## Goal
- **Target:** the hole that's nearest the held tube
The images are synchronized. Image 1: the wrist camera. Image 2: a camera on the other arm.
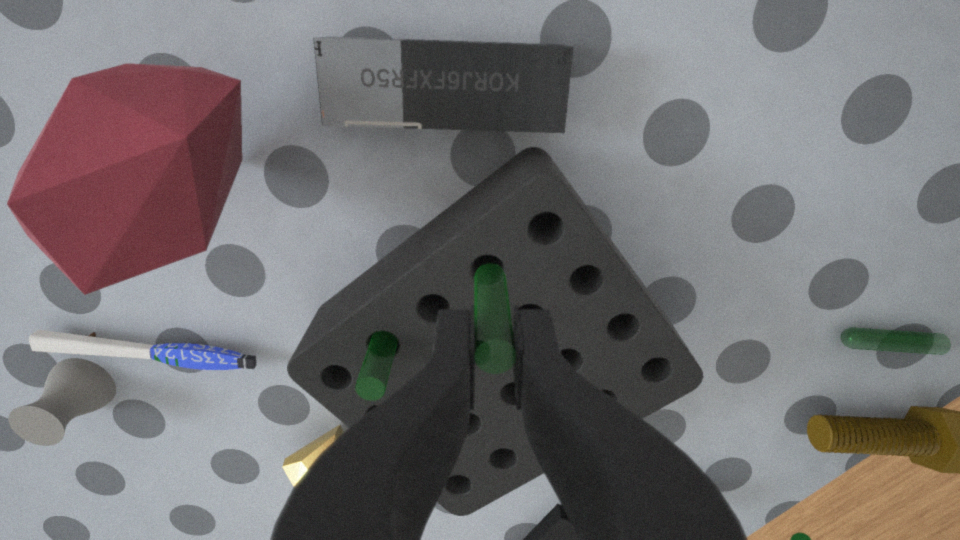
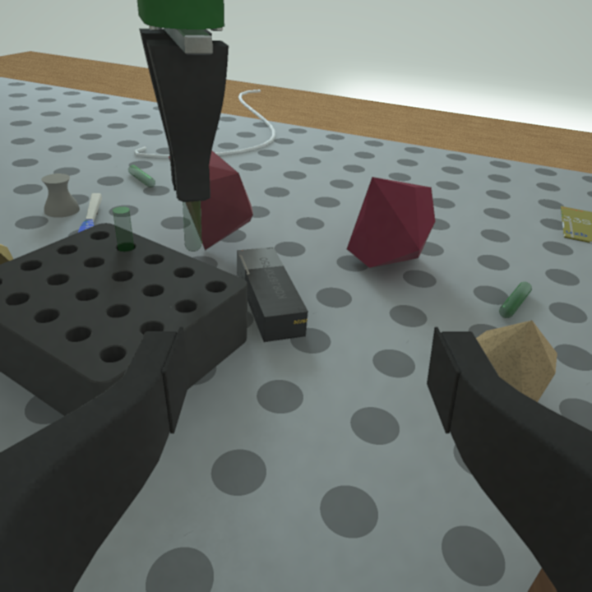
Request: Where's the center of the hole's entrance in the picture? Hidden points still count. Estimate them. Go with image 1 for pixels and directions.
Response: [487, 270]

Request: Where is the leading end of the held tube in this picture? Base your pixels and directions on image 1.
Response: [489, 272]

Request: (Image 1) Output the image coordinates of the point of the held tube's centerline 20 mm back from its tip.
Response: [491, 307]

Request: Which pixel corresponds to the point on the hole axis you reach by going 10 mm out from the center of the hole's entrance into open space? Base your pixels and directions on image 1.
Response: [488, 285]

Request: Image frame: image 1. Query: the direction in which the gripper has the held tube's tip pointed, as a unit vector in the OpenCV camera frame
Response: [-0.01, -0.42, 0.91]

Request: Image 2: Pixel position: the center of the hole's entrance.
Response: [183, 272]

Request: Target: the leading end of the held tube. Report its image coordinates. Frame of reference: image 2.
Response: [193, 250]

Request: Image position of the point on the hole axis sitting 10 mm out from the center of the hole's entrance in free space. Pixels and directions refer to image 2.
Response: [182, 256]

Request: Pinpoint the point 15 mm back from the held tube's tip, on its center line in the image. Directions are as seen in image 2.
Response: [192, 224]

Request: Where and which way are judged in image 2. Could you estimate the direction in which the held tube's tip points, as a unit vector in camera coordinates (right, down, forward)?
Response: [-0.08, 0.83, 0.55]

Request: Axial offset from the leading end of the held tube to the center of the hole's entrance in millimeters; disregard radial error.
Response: 12.7 mm

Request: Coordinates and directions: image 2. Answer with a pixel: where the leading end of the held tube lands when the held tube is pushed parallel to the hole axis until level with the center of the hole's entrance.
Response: [194, 271]

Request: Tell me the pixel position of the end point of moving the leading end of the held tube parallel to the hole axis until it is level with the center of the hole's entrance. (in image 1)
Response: [488, 254]

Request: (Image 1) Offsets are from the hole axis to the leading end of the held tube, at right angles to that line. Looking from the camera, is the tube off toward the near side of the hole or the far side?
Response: Near side

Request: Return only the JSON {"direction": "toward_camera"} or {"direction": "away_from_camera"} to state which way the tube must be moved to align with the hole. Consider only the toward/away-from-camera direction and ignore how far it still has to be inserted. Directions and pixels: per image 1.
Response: {"direction": "away_from_camera"}

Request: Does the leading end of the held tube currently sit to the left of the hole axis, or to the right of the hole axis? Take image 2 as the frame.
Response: Right
